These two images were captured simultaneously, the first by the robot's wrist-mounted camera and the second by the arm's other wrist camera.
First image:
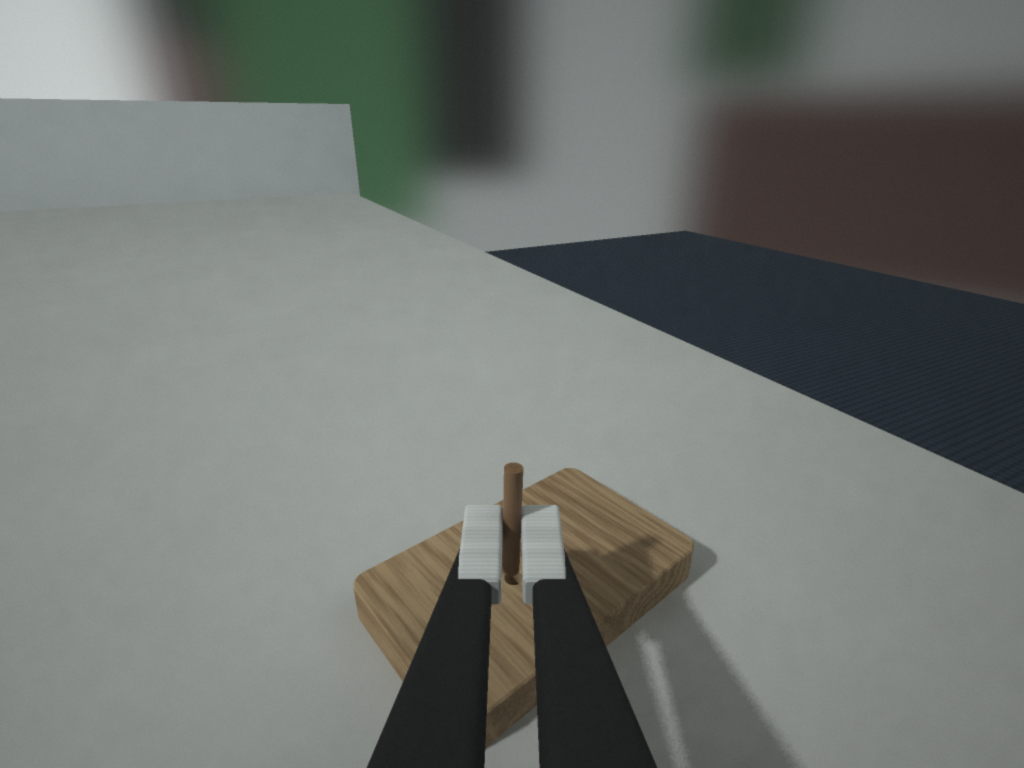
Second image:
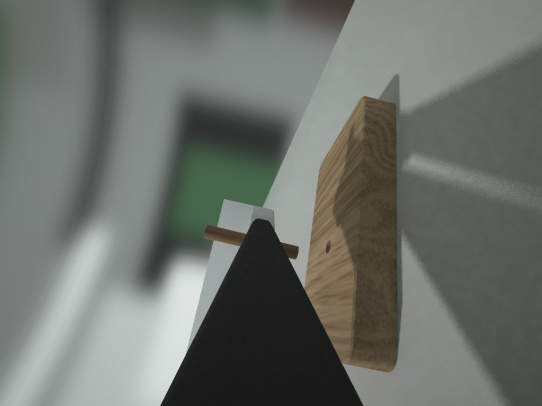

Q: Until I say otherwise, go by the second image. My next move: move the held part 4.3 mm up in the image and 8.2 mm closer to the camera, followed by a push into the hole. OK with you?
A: No. That move goes the wrong way. Move the held part 4.3 mm up in the image and 8.2 mm farther from the camera. Then guide it straight in.
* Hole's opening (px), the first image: [513, 577]
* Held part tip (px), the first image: [510, 569]
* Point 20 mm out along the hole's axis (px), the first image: [513, 518]
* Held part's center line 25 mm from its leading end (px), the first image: [513, 485]
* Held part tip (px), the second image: [296, 252]
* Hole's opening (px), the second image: [328, 246]
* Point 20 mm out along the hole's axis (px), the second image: [273, 234]
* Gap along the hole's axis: 12.1 mm
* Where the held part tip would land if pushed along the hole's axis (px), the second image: [333, 260]
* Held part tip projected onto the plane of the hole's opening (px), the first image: [510, 605]
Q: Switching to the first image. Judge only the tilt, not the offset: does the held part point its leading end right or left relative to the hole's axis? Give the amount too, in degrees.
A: Left, 1°
